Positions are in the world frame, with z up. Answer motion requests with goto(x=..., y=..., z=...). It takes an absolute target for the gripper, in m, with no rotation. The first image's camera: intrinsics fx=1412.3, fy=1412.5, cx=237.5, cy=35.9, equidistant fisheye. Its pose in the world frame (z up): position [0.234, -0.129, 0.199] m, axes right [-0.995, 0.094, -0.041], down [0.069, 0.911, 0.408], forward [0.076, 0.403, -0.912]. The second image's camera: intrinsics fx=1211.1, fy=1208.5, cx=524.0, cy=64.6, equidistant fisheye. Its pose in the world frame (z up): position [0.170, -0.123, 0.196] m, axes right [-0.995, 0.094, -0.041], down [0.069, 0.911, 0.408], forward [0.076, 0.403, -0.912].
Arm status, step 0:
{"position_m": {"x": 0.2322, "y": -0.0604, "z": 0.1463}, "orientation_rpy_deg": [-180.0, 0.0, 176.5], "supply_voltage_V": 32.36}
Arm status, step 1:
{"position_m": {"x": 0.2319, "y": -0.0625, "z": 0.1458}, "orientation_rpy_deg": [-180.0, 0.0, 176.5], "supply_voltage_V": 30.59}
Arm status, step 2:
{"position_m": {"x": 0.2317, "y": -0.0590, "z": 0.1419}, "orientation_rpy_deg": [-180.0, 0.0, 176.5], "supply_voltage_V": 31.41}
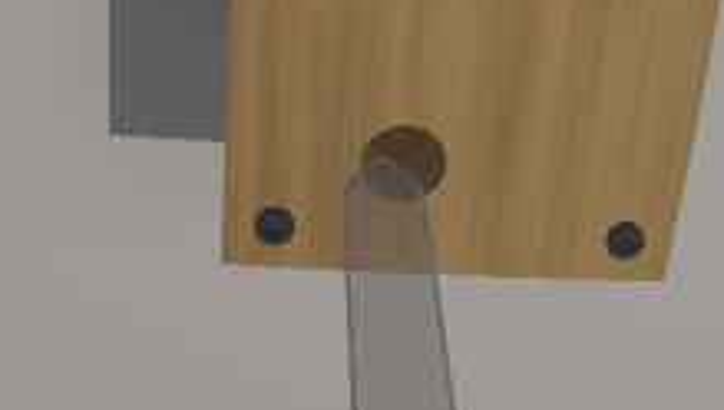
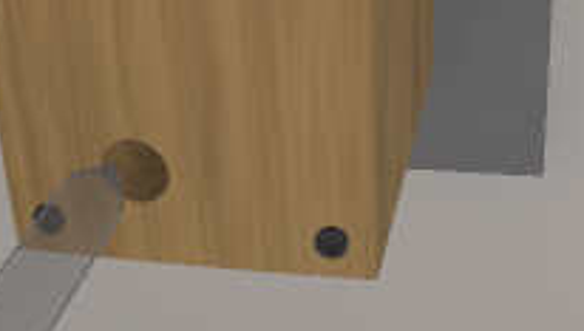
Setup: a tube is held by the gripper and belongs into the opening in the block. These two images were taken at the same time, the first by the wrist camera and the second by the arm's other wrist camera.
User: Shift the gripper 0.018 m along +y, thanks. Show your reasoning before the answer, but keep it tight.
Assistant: Now at {"x": 0.2317, "y": -0.0590, "z": 0.1419}
Move by {"x": 0.0000, "y": 0.0180, "z": 0.0000}
x: 0.2317 + 0.0000 = 0.2317
y: -0.0590 + 0.0180 = -0.0410
z: 0.1419 + 0.0000 = 0.1419
So: goto(x=0.2317, y=-0.0410, z=0.1419)
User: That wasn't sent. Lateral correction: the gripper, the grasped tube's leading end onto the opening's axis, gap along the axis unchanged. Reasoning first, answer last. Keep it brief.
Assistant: Now at {"x": 0.2317, "y": -0.0590, "z": 0.1419}
Move by {"x": -0.0024, "y": 0.0010, "z": 0.0000}
x: 0.2317 - 0.0024 = 0.2293
y: -0.0590 + 0.0010 = -0.0580
z: 0.1419 + 0.0000 = 0.1419
So: goto(x=0.2293, y=-0.0580, z=0.1419)
